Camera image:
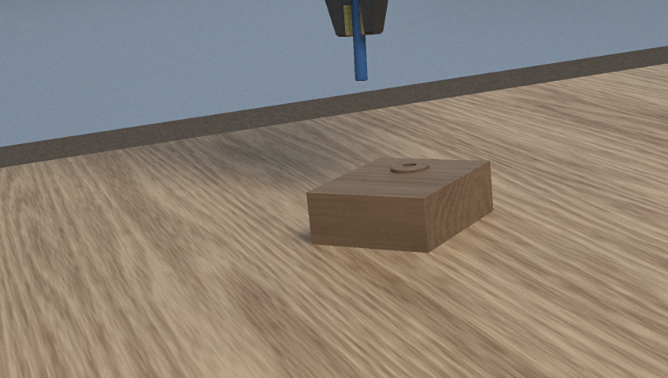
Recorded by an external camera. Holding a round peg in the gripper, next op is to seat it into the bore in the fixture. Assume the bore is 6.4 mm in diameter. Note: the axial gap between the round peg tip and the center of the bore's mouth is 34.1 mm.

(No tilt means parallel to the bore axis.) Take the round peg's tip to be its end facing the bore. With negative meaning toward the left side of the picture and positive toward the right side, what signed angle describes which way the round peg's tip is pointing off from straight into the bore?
-2°

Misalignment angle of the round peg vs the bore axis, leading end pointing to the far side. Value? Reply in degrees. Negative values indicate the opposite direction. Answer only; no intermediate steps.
-4

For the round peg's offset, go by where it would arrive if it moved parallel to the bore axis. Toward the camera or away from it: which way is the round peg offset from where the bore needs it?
Away

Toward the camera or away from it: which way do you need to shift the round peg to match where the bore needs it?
Toward

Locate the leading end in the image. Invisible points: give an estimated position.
(361, 80)

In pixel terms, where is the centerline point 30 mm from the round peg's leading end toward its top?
(358, 16)

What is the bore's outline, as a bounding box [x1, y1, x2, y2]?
[402, 163, 416, 166]

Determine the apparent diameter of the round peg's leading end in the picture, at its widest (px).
11 px

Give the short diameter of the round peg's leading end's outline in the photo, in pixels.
1 px

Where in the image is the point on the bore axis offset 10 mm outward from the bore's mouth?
(407, 143)

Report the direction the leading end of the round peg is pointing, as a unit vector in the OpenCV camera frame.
[0.05, 0.98, 0.17]

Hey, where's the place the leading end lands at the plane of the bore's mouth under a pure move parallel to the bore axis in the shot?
(368, 151)
